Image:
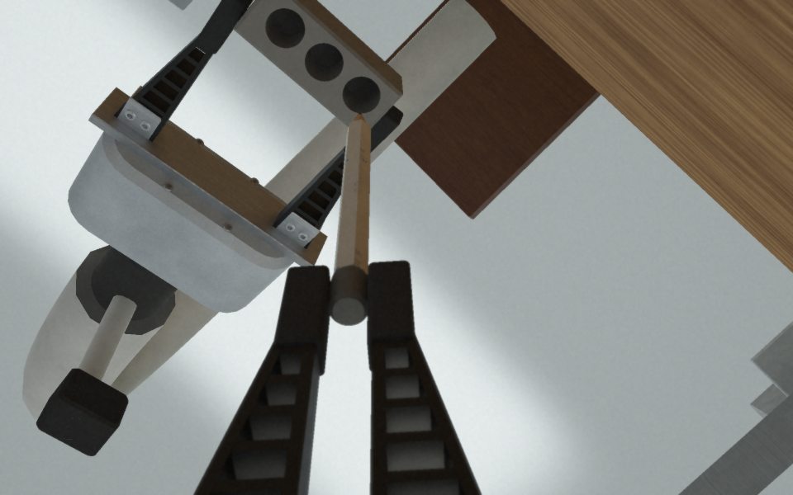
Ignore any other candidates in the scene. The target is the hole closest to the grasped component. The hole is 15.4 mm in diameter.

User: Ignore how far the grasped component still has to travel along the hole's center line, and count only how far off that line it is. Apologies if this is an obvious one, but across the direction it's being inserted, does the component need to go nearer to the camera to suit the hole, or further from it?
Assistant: further
